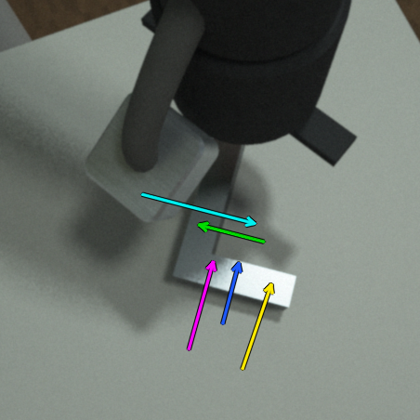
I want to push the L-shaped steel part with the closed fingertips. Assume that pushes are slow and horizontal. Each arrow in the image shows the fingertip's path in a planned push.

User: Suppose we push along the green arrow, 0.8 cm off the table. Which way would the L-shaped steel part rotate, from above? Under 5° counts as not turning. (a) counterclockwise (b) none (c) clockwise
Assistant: b

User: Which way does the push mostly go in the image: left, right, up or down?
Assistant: left
